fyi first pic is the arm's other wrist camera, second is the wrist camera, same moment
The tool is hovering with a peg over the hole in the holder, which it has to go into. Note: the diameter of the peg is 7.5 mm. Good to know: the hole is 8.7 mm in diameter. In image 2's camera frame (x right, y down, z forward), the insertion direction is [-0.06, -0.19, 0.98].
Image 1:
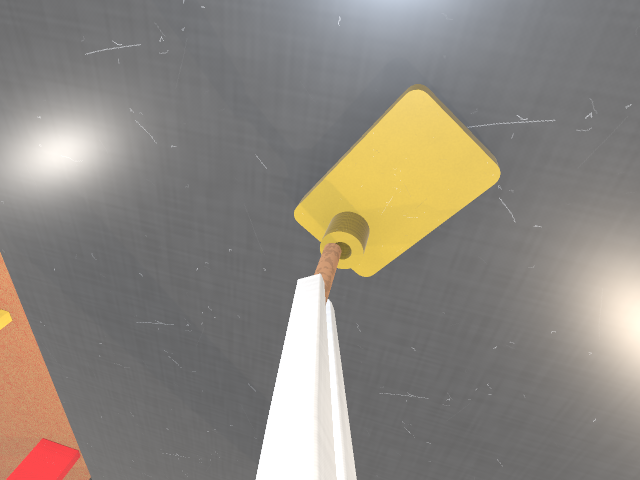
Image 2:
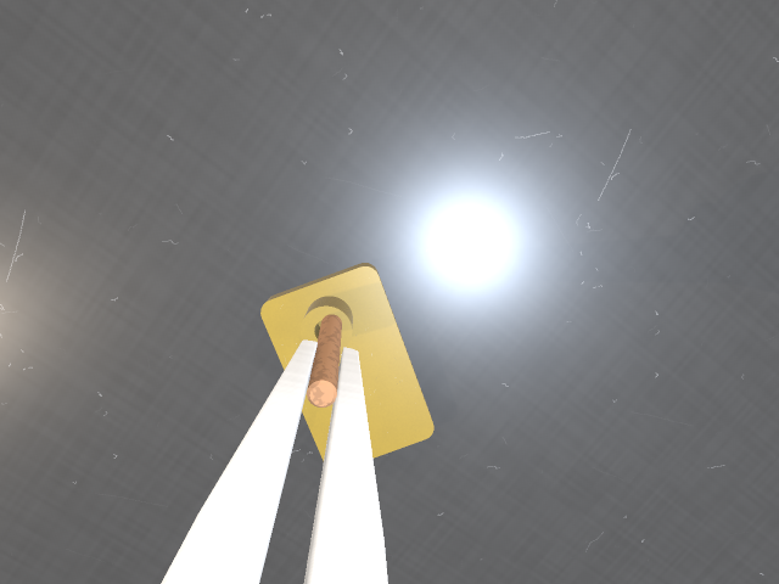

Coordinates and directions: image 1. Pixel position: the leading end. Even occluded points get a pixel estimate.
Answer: [332, 249]
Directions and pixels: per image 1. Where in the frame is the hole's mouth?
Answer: [341, 250]
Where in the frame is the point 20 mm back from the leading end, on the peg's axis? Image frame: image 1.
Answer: [323, 276]
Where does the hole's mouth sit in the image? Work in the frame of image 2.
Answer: [326, 331]
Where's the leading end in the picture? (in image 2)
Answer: [331, 323]
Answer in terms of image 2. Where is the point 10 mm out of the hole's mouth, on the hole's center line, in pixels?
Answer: [324, 339]
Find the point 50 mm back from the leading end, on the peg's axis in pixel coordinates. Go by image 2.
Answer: [323, 384]
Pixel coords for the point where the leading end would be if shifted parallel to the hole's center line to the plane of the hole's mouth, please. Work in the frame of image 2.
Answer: [331, 323]
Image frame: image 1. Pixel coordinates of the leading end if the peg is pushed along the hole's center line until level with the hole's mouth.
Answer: [333, 249]
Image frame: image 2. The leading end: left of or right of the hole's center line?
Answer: Right
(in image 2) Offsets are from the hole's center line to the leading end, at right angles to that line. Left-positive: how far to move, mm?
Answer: 1 mm
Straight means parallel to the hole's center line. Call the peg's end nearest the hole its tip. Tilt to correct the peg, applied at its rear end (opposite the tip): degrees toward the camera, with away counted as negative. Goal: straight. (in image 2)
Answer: 3°
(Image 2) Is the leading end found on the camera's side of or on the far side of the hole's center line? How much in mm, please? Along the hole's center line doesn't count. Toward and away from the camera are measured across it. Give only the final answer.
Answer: Camera's side, 3 mm
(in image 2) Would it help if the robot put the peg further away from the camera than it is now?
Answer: Yes
